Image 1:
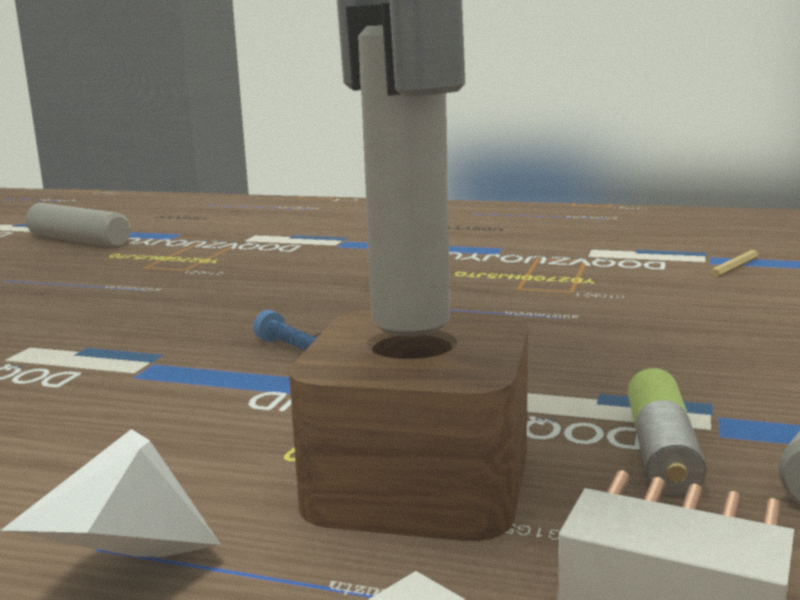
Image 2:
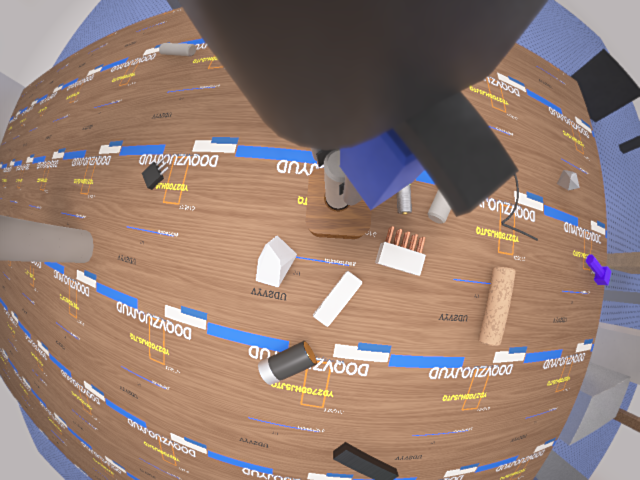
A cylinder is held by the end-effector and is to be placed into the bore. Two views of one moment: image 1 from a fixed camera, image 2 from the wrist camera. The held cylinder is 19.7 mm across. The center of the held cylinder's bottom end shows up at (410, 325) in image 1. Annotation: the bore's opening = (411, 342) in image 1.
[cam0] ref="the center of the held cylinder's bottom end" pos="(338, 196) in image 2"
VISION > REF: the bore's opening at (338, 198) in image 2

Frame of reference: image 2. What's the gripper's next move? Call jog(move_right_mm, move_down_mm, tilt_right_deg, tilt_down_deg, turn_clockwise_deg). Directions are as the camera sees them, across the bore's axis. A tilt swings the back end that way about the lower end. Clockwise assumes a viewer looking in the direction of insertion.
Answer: jog(0.1, -0.1, 0, 0, 0)
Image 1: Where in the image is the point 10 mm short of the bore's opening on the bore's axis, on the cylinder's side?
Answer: (410, 304)
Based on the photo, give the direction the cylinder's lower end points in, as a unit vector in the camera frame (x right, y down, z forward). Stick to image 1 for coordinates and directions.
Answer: [0.03, 0.95, 0.29]
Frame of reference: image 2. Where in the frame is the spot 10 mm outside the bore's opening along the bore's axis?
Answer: (338, 194)
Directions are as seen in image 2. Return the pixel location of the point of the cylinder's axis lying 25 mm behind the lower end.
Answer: (339, 188)
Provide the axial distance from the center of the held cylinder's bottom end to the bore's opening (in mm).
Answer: 4.5
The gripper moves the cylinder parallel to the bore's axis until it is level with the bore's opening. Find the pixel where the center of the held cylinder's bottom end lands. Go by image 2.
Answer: (337, 198)
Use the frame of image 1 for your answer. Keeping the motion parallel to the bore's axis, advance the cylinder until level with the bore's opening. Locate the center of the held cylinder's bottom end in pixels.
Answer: (411, 342)
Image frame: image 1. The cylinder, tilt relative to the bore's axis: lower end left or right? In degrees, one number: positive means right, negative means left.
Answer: +0.1
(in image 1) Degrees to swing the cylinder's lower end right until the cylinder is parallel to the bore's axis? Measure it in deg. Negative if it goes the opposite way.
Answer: -0.1
